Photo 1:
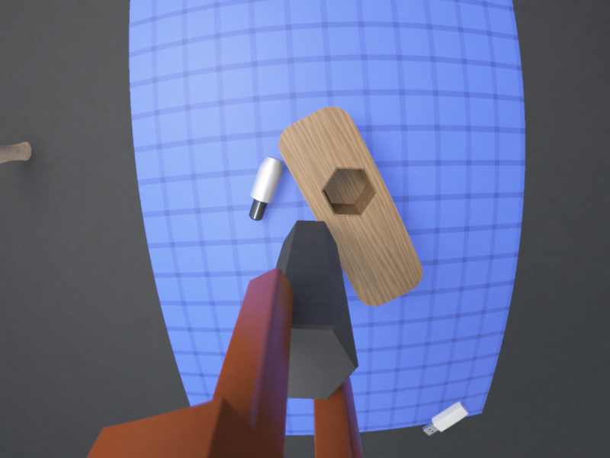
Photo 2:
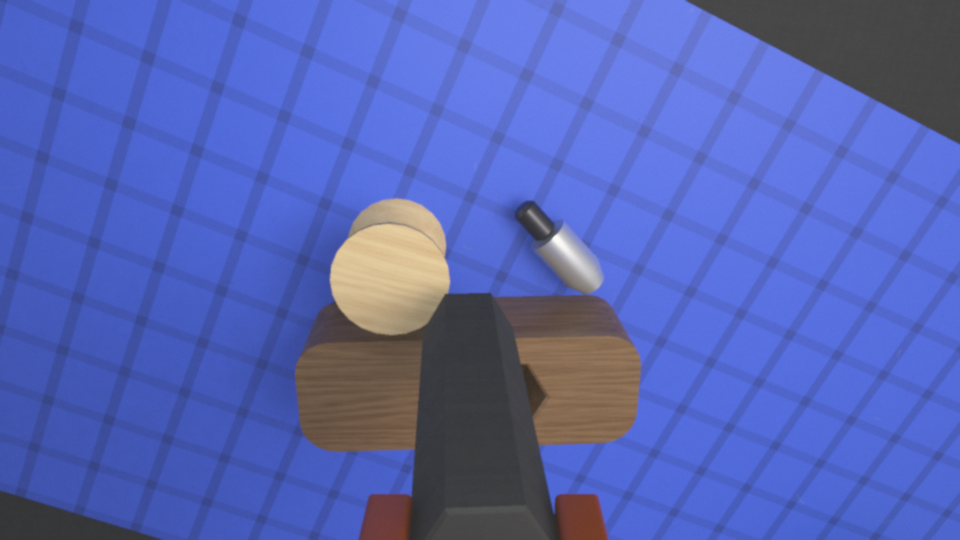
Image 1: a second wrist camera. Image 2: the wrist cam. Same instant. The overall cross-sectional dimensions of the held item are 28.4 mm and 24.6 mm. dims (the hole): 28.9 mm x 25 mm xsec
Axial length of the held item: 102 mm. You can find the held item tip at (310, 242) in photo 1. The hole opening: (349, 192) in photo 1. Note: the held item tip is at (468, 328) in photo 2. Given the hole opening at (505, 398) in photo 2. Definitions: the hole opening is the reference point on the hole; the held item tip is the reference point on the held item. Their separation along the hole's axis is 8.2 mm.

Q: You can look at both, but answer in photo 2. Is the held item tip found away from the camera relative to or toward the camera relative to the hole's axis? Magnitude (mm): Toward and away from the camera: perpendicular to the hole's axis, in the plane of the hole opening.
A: toward, 32.1 mm
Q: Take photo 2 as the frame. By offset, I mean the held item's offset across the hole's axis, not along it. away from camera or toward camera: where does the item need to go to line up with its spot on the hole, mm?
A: away from camera, 32.1 mm
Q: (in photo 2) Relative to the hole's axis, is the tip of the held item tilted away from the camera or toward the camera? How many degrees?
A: away, 1 deg
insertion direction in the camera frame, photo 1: [0.03, -0.25, 0.97]
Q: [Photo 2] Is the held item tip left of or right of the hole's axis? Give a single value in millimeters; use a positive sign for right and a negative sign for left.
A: -9.1
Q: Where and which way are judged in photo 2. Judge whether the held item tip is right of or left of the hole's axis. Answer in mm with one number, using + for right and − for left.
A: -9.1
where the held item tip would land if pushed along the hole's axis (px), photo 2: (467, 317)
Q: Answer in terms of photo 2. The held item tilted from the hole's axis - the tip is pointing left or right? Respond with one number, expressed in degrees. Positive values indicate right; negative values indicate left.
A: 0
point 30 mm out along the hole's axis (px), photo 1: (356, 202)
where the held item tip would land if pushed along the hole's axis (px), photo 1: (310, 238)
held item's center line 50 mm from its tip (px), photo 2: (474, 411)
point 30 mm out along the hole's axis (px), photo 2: (513, 450)
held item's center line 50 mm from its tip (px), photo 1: (307, 281)
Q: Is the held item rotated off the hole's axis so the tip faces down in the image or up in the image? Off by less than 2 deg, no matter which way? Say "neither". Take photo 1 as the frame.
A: neither
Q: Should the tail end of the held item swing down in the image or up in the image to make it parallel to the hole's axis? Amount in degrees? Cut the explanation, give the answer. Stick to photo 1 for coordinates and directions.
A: 0 deg
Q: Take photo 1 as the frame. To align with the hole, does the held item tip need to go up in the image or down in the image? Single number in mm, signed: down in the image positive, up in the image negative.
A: -25.8
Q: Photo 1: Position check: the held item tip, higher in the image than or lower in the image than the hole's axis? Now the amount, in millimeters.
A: lower, 25.8 mm
